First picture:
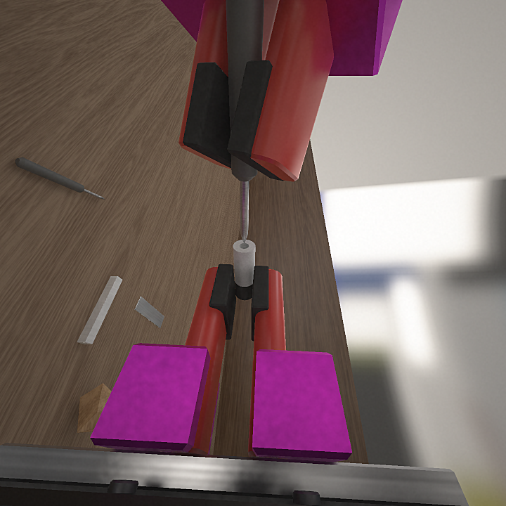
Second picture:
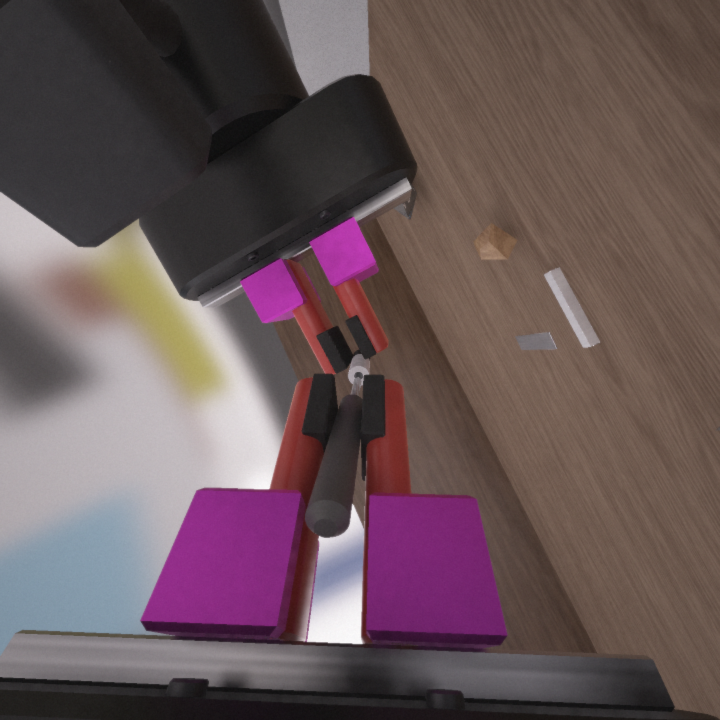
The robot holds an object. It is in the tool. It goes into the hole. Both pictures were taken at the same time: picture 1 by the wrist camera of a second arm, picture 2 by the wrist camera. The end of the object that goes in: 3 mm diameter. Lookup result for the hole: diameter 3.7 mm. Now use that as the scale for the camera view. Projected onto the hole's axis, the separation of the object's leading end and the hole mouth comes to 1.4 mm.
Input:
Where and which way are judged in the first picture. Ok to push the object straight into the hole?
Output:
Yes. It's lined up and straight, so guide it straight in.
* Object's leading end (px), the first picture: (244, 242)
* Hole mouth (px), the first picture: (244, 245)
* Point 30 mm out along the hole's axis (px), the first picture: (242, 166)
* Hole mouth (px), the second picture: (358, 376)
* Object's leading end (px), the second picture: (358, 377)
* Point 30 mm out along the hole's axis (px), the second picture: (353, 408)
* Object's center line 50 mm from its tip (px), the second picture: (343, 446)
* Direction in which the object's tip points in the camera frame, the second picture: [0.05, -0.26, 0.96]
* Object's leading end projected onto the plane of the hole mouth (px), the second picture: (358, 376)
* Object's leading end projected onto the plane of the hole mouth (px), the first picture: (244, 245)
